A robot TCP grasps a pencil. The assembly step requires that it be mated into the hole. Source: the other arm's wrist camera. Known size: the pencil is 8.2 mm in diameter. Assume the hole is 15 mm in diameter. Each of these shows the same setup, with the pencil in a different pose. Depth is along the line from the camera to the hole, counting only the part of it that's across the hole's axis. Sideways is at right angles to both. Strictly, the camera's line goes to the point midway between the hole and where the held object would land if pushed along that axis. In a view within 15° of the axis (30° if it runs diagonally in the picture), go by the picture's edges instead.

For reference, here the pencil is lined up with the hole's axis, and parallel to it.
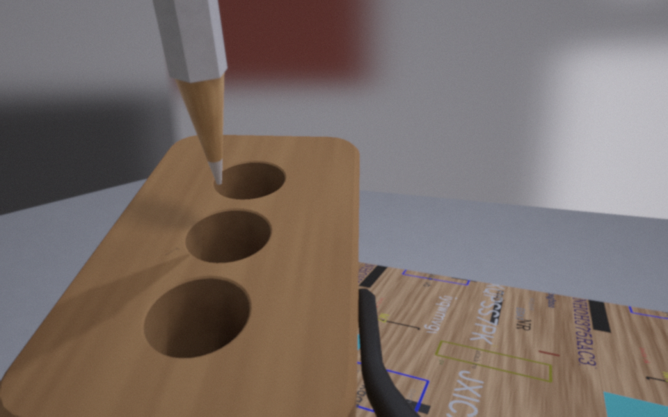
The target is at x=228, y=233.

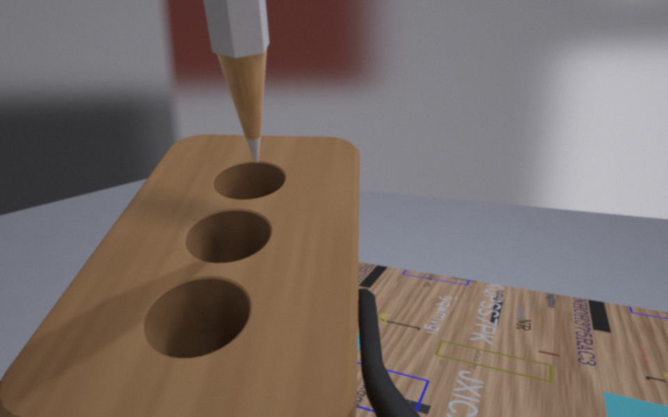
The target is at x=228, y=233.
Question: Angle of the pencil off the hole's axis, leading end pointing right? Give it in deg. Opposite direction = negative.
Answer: +1

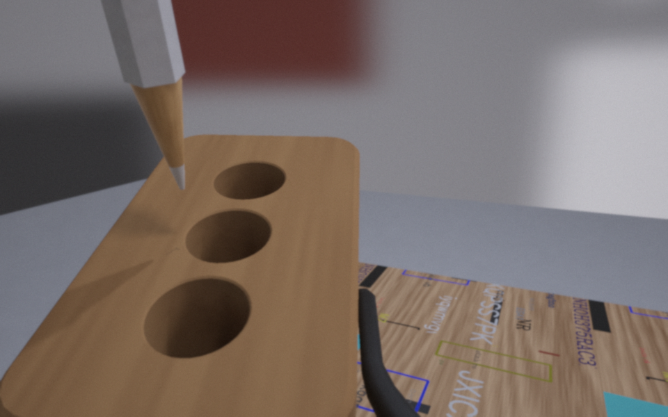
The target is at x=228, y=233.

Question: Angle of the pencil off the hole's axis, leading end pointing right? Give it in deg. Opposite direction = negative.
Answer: 0

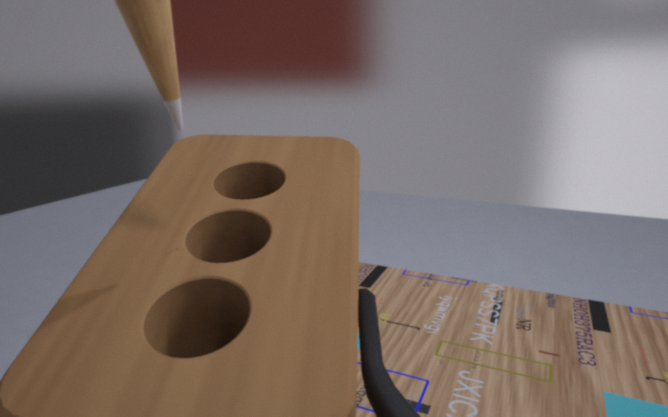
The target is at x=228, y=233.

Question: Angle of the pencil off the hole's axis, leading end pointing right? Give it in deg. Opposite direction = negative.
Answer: +4

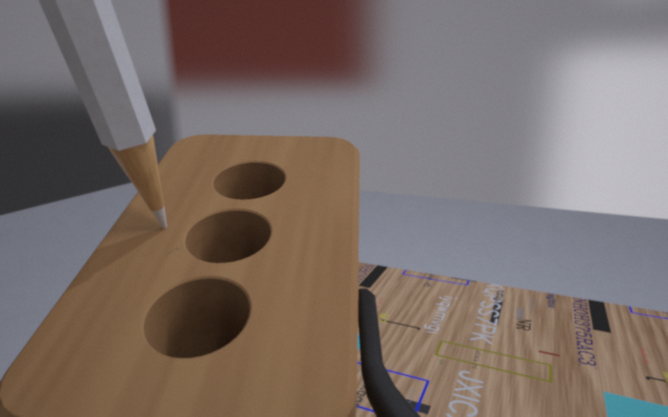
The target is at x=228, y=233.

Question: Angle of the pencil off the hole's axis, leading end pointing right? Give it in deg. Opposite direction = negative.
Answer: +4

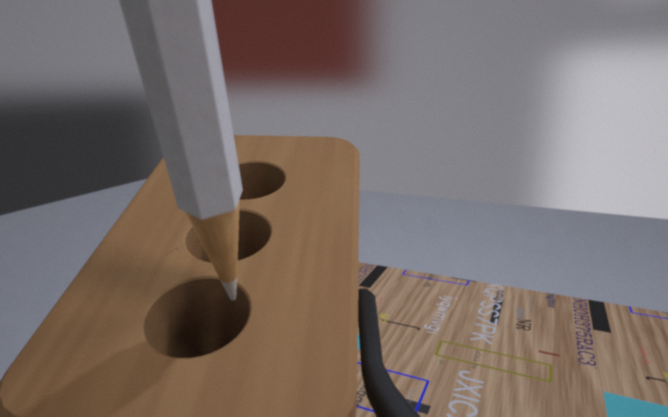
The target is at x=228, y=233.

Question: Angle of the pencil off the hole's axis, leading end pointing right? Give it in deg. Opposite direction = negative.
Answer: +1

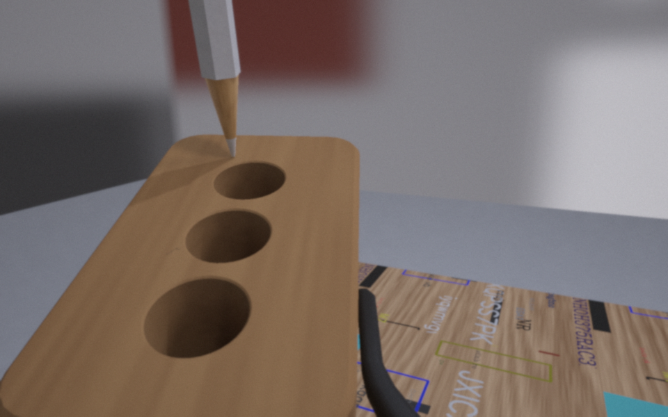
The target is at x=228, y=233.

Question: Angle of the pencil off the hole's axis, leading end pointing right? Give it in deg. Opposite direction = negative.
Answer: 0

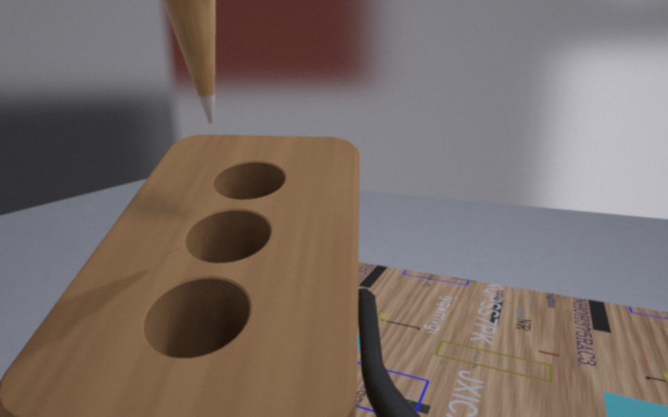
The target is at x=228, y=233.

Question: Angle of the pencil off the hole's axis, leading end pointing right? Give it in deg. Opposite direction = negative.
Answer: 0
